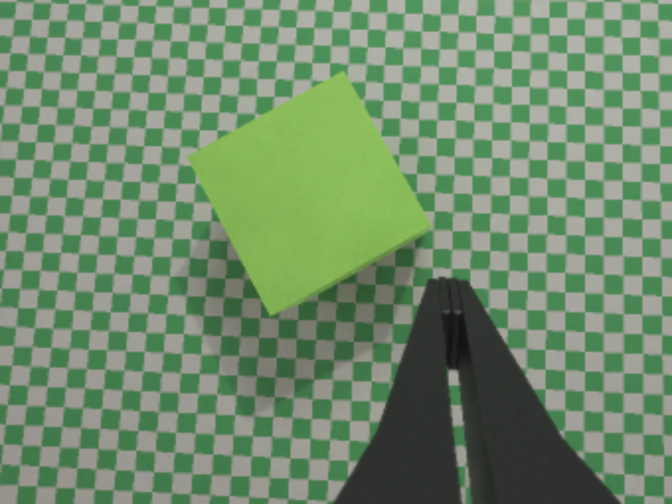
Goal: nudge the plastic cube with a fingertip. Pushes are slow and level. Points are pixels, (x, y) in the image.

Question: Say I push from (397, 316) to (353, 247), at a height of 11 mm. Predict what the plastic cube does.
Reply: It slides along with almost no turn.
